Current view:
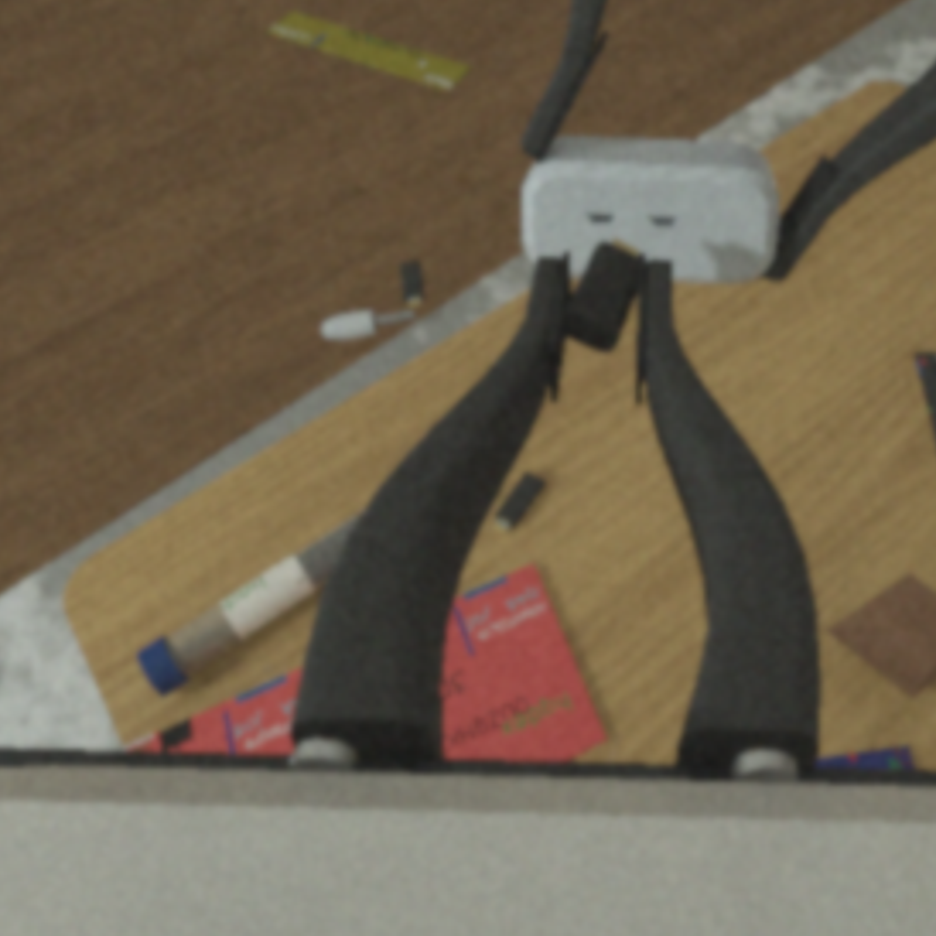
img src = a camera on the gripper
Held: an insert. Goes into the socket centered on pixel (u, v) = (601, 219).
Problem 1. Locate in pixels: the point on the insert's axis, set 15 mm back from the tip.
(604, 295)

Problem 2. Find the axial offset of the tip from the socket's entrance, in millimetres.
11.0

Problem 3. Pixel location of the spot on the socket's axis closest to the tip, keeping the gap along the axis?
(596, 242)

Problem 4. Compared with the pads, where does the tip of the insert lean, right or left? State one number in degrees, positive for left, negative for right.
-11

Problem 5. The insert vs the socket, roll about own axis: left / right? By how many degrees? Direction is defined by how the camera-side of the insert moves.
Hard to tell from this view: somewhere between 6 degrees left and 26 degrees right. I'd look again from closer, or from another side.

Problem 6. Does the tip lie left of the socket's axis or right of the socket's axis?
Right

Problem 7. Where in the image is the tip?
(625, 246)

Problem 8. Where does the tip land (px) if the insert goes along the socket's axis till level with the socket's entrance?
(629, 223)

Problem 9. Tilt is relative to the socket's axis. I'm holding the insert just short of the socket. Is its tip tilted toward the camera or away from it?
Toward the camera.

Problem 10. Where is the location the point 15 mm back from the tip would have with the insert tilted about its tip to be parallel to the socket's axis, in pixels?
(619, 283)
